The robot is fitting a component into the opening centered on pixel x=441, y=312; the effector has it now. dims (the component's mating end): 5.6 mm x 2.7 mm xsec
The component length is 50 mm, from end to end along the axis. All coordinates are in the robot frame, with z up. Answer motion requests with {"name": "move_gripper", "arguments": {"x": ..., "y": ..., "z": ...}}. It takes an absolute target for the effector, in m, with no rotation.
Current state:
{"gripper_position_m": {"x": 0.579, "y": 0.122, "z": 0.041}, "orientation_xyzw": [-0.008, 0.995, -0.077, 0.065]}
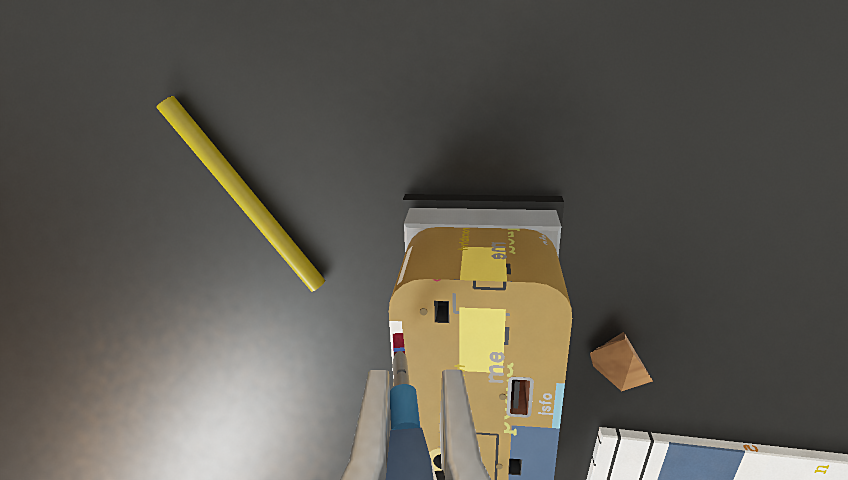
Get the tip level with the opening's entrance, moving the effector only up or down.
{"name": "move_gripper", "arguments": {"x": 0.579, "y": 0.122, "z": 0.036}}
